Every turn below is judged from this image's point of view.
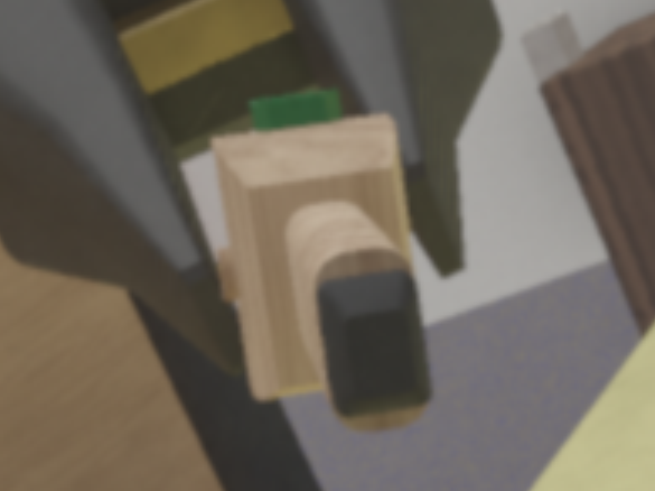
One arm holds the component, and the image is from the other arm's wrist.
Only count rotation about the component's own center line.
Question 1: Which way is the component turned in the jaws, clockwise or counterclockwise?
clockwise
